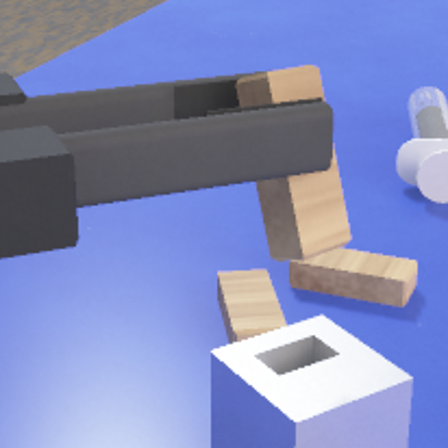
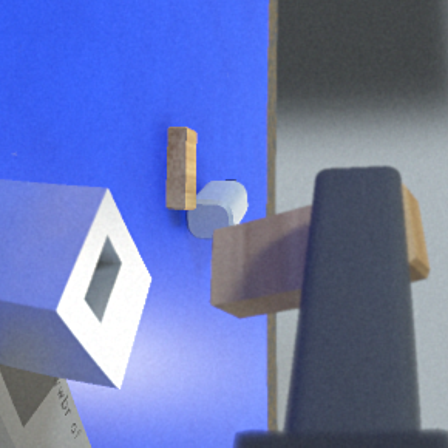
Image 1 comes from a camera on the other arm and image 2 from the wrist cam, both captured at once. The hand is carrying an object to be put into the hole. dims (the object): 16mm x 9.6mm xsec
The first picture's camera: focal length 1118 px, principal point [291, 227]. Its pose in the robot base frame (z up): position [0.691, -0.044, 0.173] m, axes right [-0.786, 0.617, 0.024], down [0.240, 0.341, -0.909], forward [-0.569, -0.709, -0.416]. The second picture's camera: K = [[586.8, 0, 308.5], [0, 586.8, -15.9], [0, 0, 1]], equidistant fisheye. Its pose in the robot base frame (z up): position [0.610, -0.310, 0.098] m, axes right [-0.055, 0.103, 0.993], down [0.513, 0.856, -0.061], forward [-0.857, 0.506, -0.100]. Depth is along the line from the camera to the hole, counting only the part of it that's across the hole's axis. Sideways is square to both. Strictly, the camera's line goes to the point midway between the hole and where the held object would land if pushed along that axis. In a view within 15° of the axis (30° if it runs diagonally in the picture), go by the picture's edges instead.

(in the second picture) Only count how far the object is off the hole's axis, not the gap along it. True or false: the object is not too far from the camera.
False
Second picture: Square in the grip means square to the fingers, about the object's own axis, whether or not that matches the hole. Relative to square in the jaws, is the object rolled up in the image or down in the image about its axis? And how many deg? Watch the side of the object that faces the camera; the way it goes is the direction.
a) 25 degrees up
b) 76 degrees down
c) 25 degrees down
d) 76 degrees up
c
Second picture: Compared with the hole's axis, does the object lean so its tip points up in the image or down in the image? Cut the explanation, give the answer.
down
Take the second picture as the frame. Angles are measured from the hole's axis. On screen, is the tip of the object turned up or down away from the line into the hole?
down
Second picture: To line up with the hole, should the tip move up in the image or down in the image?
down
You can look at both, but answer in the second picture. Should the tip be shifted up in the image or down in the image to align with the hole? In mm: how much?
down, 2.8 mm
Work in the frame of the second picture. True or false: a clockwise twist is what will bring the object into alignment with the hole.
True
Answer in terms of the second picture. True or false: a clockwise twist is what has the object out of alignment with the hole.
False
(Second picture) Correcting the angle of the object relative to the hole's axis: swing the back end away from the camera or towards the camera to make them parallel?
away
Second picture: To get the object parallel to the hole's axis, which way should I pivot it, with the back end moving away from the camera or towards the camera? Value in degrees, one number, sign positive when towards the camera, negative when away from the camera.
-18
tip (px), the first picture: [312, 253]
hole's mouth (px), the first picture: [296, 354]
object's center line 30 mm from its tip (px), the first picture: [285, 117]
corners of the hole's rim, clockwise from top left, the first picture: [252, 355], [313, 334], [341, 354], [278, 376]
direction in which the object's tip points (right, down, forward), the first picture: [0.19, 0.97, 0.12]
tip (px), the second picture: [222, 275]
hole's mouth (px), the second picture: [103, 280]
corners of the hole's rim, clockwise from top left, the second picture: [107, 233], [122, 263], [101, 326], [82, 299]
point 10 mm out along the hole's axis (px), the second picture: [149, 284]
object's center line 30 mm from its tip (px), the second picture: [364, 242]
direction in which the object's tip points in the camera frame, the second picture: [-0.89, 0.38, 0.26]
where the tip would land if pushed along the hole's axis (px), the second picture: [108, 267]
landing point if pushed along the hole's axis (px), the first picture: [308, 350]
